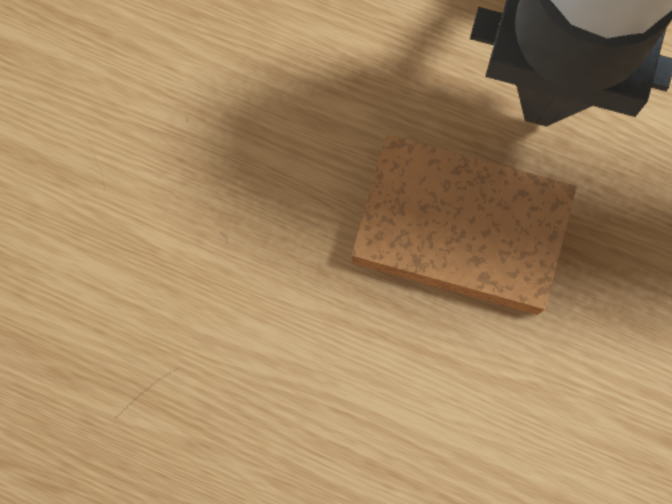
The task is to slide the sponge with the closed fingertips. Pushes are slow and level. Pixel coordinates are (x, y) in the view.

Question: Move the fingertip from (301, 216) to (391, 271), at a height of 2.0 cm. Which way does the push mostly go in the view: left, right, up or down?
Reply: right

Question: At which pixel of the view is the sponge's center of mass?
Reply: (462, 225)

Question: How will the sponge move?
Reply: It slides, and turns counterclockwise by about 20° (seen from above).
